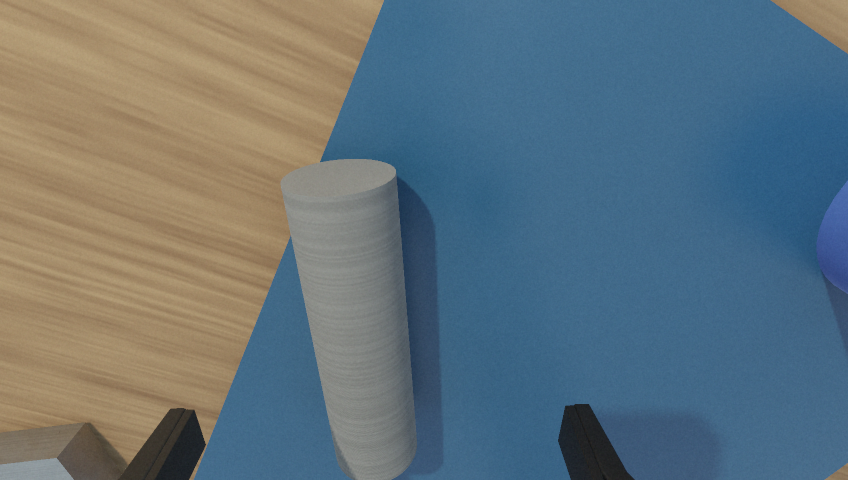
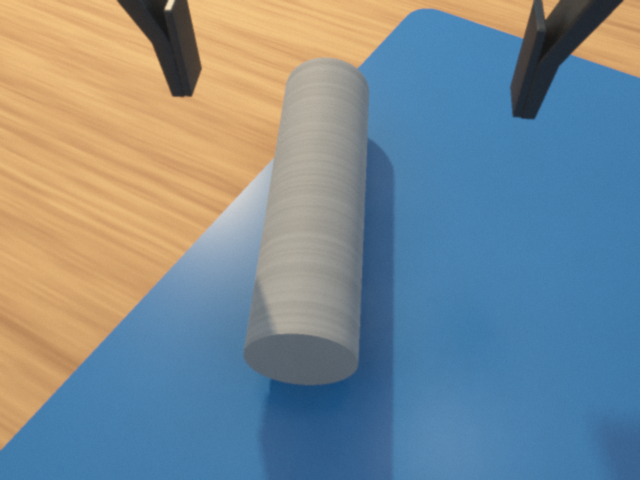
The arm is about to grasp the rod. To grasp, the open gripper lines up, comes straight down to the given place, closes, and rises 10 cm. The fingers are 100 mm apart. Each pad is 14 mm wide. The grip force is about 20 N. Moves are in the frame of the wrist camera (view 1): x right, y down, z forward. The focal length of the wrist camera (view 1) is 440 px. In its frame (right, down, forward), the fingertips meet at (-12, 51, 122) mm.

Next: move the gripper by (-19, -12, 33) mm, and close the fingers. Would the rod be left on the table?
Yes

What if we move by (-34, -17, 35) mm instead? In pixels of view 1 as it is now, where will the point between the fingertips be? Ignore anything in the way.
(295, 336)

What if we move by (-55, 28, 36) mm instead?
(240, 459)

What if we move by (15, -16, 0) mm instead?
(437, 367)

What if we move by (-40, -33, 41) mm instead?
(284, 289)

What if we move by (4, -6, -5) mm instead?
(396, 411)
